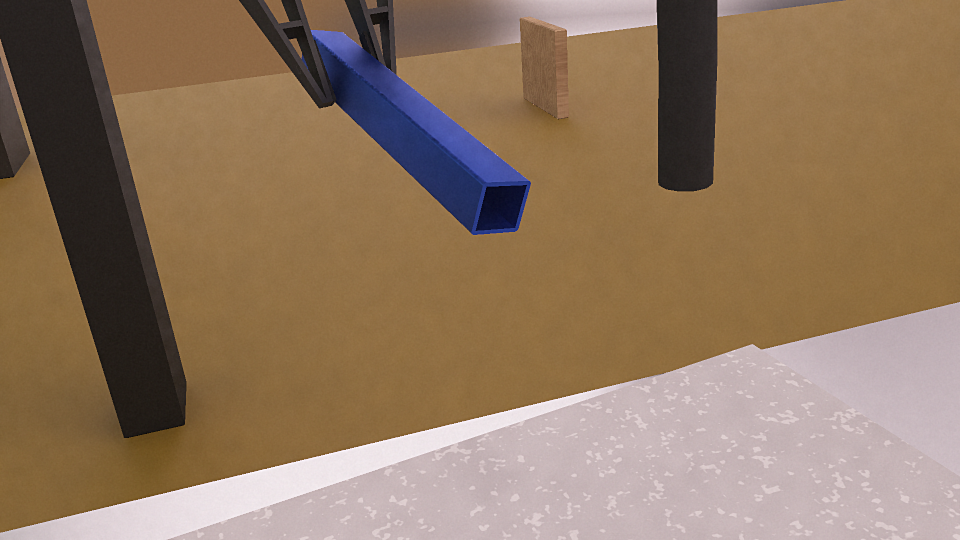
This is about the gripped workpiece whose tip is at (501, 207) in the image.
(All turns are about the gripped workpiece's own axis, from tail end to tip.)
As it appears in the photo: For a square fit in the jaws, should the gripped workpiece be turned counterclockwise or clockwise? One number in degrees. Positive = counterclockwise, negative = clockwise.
12
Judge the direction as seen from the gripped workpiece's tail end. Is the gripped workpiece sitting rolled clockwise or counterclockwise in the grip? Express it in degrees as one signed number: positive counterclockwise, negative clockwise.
12
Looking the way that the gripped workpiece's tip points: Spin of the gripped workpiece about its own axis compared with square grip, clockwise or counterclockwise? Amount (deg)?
12° counterclockwise
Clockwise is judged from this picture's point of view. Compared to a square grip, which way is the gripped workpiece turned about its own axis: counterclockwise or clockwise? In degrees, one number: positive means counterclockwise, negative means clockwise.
-12
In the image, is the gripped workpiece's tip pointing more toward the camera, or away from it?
Toward
